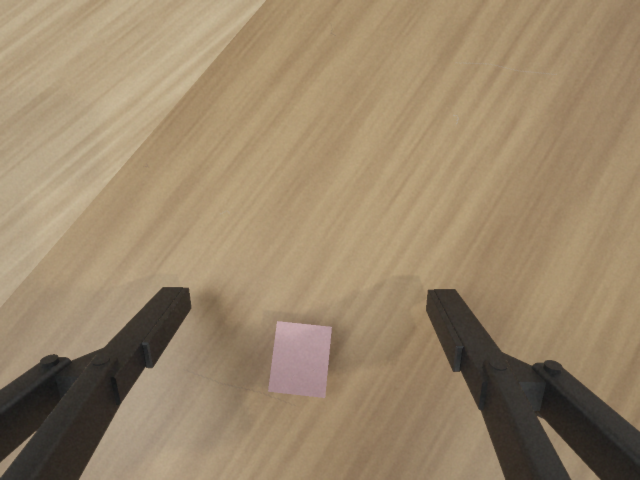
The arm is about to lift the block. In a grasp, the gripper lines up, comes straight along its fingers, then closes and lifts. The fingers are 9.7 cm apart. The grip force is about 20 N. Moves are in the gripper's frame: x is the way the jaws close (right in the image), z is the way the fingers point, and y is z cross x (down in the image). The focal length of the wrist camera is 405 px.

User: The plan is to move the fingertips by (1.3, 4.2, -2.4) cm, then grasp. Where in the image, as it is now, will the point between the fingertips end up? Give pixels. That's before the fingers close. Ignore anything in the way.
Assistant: (338, 422)

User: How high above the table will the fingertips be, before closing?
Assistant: 1.3 cm

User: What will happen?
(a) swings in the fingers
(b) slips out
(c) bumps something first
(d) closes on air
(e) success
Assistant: d

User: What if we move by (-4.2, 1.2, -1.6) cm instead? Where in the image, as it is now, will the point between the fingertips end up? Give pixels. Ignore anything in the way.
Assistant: (197, 345)
